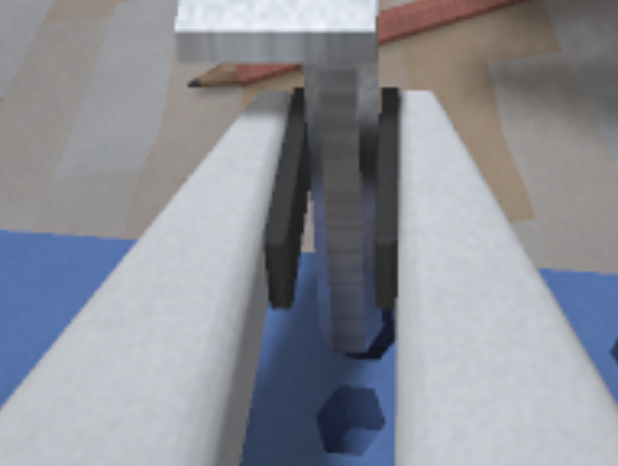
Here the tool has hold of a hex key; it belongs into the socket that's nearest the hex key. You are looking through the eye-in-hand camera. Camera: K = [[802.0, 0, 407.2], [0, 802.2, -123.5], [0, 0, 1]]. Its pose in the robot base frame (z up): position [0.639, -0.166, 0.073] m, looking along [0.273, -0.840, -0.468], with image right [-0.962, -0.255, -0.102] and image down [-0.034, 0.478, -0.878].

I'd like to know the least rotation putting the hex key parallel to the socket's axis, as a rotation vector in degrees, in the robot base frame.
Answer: [-6, 4, 0]

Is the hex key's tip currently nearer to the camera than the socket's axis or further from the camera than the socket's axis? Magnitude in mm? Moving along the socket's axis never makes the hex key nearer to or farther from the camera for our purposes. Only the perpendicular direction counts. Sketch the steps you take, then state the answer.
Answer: Bottom at [351, 329], socket at [368, 330]
Gap along the axis ≈ 3.7 mm
Pushed straight in, it lands at [355, 348]
Its miss has a component of 13.4 px nearer to the camera
Scale that way ≈ 7.98 px/mm
Offset = 13.4 / 7.98 = 1.7 mm
So: Nearer, 1.7 mm

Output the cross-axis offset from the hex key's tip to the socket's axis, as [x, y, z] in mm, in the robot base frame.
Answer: [-0.8, -2.4, 0.0]

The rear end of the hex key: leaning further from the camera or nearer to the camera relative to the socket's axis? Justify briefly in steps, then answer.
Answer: Bottom at [351, 329]
30 mm back along its center line: [342, 125]
If it were straight, that would be at [310, 143]
The difference has a component of 10.9 px further from the camera
At about 7.29 px/mm, that's 10.9 / 7.29 = 1.5 mm
Its rear end leans asin(1.5 / 30) = 3° that way, so its bottom points nearer to the camera
So: Further

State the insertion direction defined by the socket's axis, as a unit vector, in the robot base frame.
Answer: [0.00, 0.00, -1.00]

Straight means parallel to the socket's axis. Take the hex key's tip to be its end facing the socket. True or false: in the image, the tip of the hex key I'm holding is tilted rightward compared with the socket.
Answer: False

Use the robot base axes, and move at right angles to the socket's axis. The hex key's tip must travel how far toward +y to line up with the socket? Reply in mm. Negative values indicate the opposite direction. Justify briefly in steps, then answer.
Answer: Move to the right ≈ 1.9 mm, along [-0.87, -0.49, 0.00]
Move further from the camera ≈ 1.7 mm, along [0.49, -0.87, 0.00]
y: 1.9 × -0.49 + 1.7 × -0.87 = -2.4 mm
So: -2.4

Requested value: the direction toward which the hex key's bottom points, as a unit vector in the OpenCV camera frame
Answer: [0.00, 0.92, 0.40]

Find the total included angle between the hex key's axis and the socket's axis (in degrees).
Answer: 7 degrees
